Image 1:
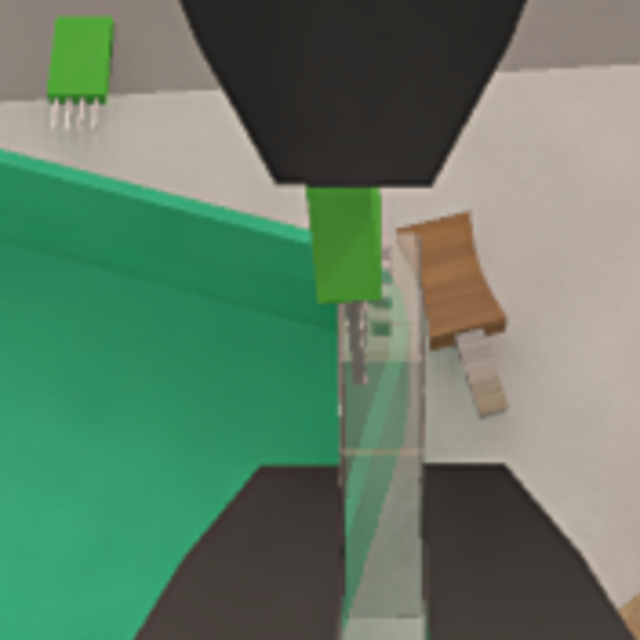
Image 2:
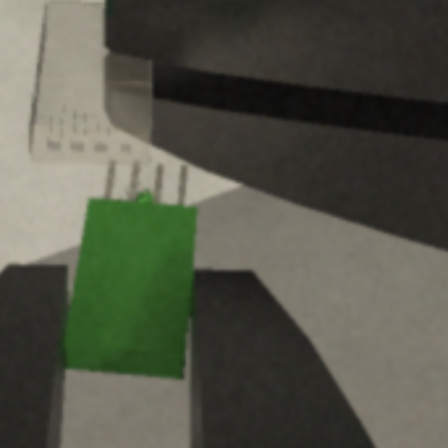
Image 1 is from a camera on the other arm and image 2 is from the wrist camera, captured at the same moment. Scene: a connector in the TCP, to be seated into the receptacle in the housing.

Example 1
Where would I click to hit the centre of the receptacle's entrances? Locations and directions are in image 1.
(381, 289)

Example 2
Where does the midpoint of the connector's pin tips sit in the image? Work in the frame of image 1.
(360, 342)

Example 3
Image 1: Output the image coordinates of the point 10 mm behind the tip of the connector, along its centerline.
(346, 202)

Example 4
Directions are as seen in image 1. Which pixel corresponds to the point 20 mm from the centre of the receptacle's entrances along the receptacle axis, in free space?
(378, 19)

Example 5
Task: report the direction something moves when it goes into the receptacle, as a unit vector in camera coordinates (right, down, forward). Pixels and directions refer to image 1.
[0.00, 0.84, 0.54]

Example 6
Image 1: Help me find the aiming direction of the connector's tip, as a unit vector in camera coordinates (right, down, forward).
[0.07, 0.88, 0.47]

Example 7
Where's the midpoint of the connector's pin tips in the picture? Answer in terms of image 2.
(148, 164)

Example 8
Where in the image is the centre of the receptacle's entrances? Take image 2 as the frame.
(89, 148)

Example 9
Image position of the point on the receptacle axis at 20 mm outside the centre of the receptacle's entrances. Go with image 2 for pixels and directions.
(79, 290)

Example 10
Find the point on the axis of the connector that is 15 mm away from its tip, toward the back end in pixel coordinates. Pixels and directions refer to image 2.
(134, 275)

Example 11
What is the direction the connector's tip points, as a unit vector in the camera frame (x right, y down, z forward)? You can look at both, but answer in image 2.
[0.09, -0.63, 0.77]

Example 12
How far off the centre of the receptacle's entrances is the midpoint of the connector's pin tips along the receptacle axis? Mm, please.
1.0 mm

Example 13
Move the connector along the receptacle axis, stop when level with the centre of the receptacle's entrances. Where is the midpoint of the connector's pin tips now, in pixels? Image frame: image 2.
(148, 158)

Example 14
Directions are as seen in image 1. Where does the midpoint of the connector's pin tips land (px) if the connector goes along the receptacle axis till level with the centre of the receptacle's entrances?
(361, 354)

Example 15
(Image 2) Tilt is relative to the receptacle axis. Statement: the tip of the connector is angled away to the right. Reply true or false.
true

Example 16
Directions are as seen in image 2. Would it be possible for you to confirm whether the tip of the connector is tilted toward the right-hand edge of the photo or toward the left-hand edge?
It is tilted toward the right-hand edge.

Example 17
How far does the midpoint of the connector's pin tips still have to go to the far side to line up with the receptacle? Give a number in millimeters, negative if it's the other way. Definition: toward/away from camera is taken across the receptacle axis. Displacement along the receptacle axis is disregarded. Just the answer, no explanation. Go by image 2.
-1.1

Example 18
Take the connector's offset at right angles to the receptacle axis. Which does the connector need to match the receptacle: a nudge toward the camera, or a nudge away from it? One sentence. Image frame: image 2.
It needs a nudge toward the camera.

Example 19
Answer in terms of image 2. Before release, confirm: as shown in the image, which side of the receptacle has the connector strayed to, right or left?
Right

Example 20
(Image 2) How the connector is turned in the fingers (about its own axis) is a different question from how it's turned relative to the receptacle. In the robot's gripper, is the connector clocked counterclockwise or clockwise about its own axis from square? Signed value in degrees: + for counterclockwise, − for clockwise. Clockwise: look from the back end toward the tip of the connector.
0

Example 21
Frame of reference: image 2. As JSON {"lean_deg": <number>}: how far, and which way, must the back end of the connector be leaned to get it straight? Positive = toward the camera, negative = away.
{"lean_deg": 4}
